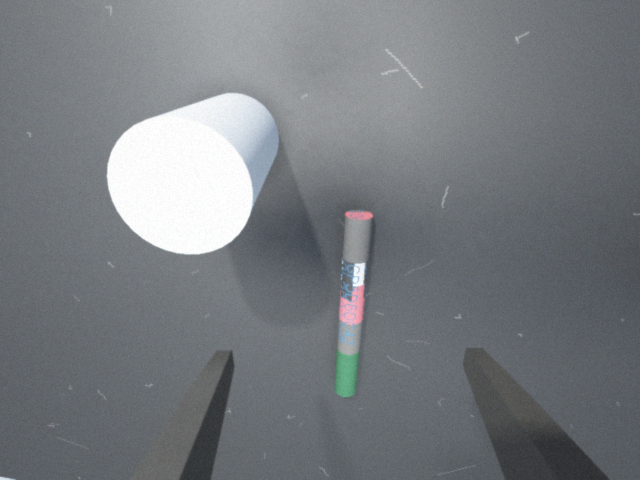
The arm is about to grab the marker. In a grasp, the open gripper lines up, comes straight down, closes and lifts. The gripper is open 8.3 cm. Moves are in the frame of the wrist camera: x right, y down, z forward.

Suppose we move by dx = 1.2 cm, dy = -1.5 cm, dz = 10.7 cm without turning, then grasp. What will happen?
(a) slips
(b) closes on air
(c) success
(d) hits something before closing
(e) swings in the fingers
c
